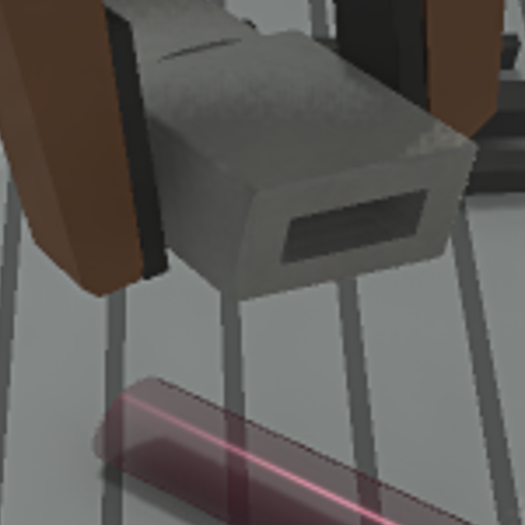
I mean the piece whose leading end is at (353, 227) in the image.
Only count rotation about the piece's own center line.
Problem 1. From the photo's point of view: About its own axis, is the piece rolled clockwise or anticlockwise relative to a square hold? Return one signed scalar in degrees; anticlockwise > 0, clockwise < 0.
-16
